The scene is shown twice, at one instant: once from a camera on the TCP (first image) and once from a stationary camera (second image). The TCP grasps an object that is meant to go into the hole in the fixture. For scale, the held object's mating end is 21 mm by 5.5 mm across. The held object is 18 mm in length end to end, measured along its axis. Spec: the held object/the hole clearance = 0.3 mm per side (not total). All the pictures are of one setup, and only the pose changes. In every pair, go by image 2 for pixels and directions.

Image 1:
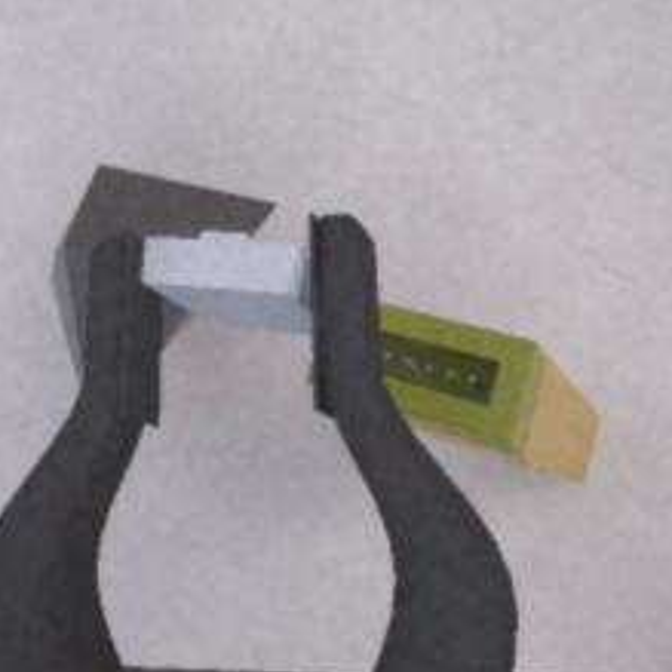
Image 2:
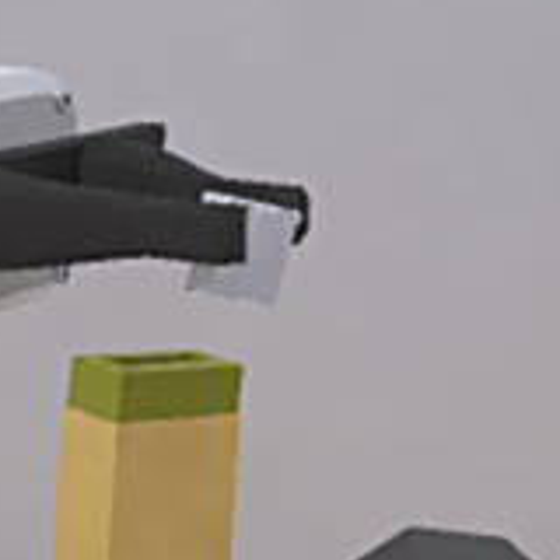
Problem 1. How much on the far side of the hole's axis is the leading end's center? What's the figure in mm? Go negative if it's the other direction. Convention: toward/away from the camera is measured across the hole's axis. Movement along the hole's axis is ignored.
11

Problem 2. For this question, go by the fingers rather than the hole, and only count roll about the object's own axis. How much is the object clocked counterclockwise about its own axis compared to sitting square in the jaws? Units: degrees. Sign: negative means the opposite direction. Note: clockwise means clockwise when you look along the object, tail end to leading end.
-13.5

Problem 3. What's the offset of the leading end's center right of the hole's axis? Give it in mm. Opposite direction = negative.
12

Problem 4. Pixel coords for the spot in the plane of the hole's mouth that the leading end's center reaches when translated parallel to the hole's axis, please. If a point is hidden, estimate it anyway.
[223, 355]

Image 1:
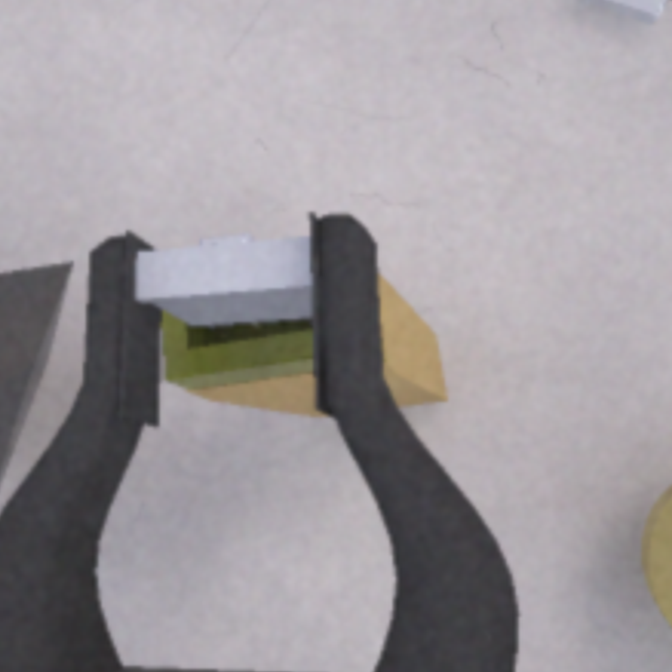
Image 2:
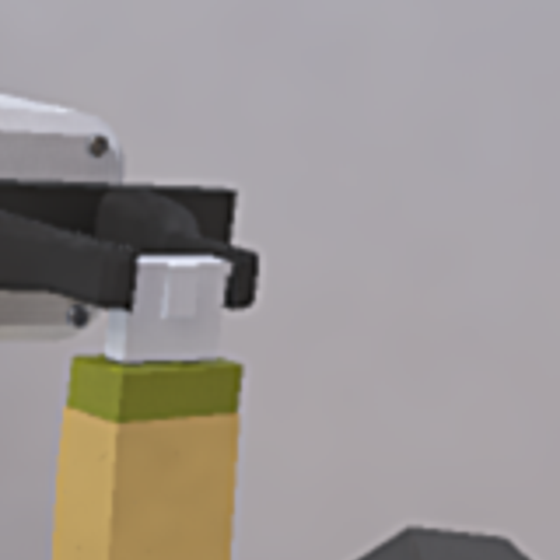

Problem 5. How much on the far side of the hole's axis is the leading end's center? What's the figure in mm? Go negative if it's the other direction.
-2

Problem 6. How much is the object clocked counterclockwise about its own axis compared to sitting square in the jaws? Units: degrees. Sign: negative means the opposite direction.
0.0

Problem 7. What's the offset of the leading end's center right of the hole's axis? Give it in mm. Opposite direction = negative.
0

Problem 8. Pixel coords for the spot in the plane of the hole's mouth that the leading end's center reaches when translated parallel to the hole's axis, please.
[160, 361]

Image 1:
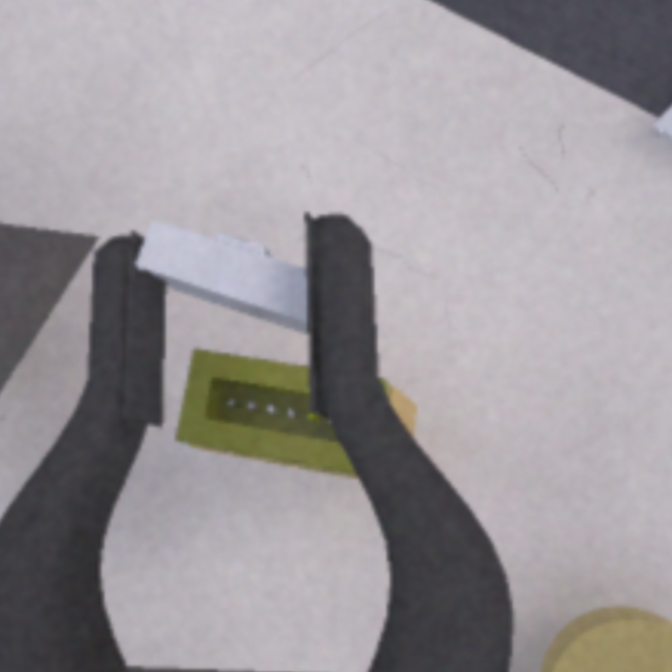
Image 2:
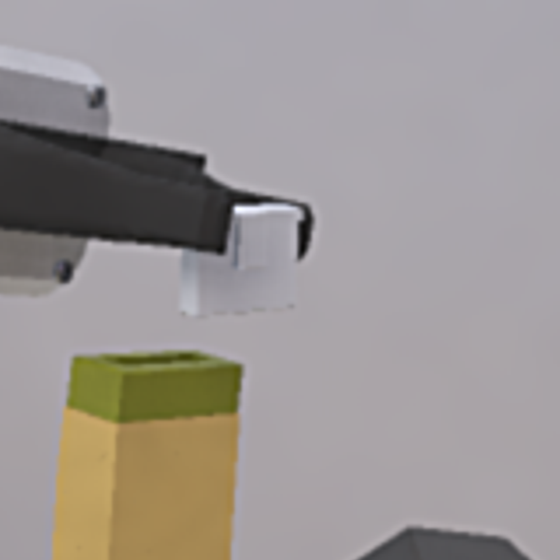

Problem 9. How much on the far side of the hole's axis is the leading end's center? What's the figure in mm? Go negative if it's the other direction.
-7

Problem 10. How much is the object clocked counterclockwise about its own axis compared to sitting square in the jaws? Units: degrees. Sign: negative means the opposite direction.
-21.0

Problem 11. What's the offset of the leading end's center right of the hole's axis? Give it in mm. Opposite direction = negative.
13

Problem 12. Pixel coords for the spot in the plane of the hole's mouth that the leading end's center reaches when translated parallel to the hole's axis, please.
[230, 374]

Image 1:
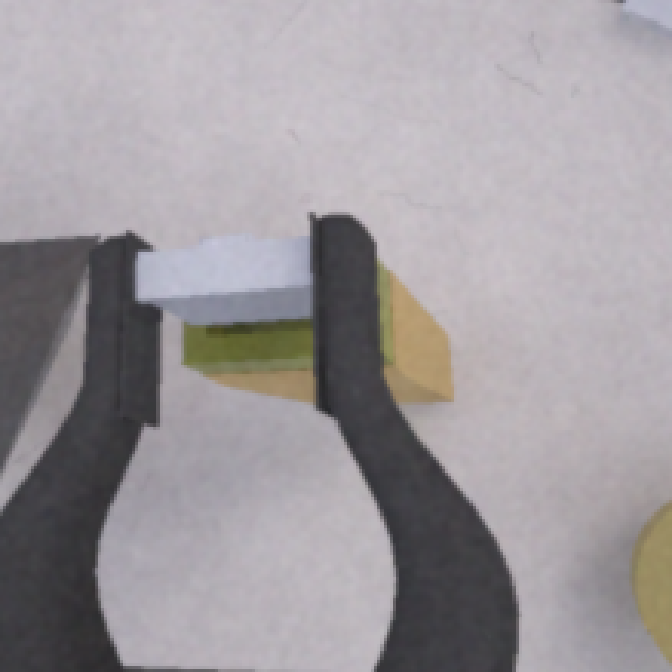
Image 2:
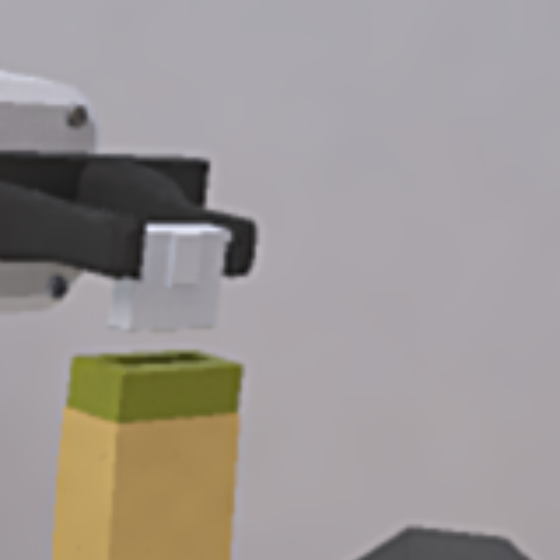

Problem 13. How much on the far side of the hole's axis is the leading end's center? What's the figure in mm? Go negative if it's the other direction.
0

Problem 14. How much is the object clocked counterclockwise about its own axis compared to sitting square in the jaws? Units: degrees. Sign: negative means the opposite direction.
0.0

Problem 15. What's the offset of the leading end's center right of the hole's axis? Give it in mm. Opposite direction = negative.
0

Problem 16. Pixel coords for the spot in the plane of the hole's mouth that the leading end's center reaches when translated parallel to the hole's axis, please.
[159, 359]

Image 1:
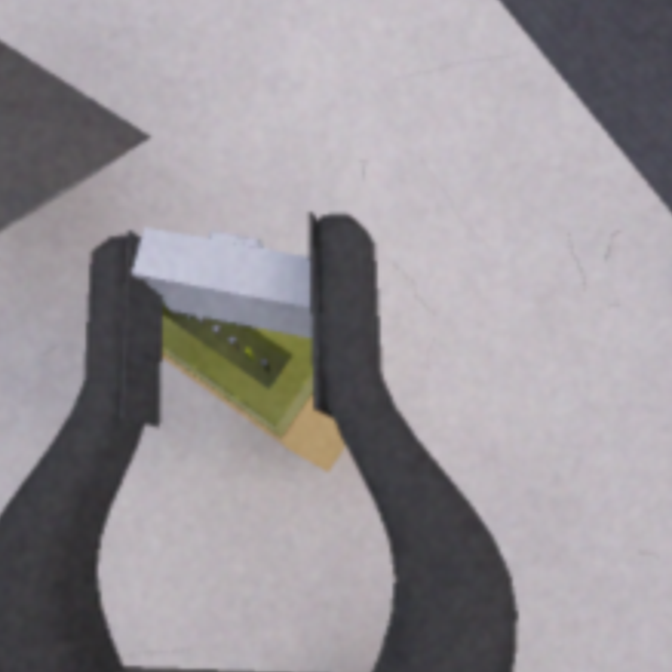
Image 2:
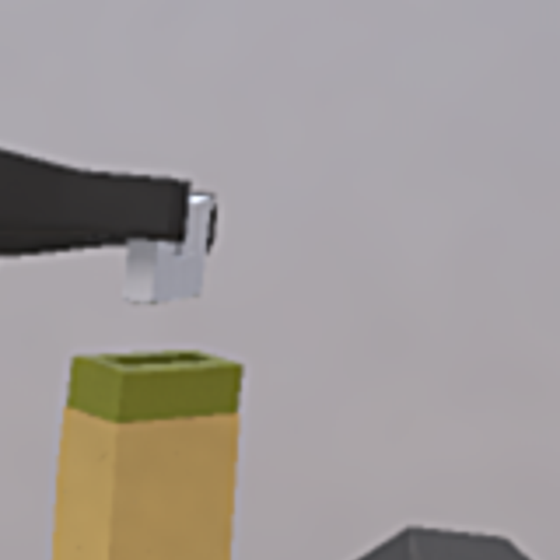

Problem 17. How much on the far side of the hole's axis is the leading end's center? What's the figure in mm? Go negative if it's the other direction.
-5

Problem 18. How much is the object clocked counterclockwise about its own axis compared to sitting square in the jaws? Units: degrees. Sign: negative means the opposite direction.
-13.0

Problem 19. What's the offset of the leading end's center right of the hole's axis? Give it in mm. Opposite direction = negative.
-1

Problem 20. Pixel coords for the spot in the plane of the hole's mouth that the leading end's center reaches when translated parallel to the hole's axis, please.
[154, 364]
